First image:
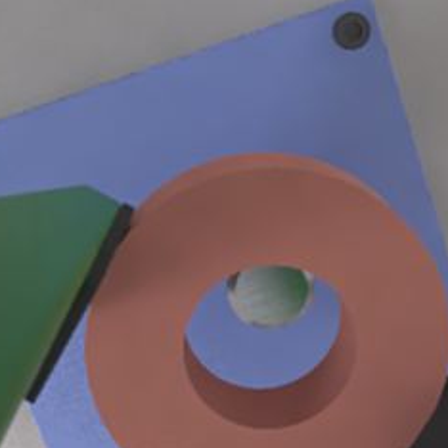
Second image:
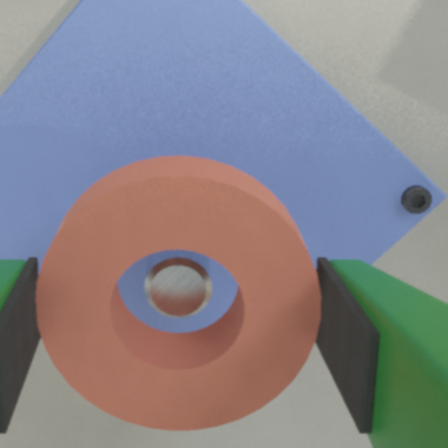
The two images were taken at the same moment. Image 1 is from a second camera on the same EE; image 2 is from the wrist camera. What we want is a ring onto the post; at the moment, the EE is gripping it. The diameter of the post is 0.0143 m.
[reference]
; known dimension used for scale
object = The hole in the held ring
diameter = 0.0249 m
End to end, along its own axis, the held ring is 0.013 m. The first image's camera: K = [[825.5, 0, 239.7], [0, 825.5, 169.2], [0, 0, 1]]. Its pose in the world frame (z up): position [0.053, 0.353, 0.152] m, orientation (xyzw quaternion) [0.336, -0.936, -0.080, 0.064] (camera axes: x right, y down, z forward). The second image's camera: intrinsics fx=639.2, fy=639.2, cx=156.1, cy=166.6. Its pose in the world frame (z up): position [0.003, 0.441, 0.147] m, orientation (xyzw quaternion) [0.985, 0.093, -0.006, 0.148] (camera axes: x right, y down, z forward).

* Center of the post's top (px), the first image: [272, 290]
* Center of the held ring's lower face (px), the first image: [262, 315]
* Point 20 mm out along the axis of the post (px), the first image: [287, 339]
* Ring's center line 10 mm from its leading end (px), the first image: [268, 340]
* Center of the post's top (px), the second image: [178, 291]
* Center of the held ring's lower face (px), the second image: [177, 279]
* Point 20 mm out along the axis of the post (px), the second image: [177, 344]
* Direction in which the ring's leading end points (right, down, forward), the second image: [0.04, -0.29, 0.96]
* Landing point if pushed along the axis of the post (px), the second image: [177, 274]
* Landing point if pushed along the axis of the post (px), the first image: [261, 310]

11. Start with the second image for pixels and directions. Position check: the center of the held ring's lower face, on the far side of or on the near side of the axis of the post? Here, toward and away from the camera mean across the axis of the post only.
Near side

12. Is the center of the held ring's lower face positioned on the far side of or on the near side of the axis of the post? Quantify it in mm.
Near side, 3.8 mm

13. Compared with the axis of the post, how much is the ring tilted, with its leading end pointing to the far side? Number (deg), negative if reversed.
0

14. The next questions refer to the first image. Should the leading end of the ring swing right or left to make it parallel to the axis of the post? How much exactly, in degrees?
0°
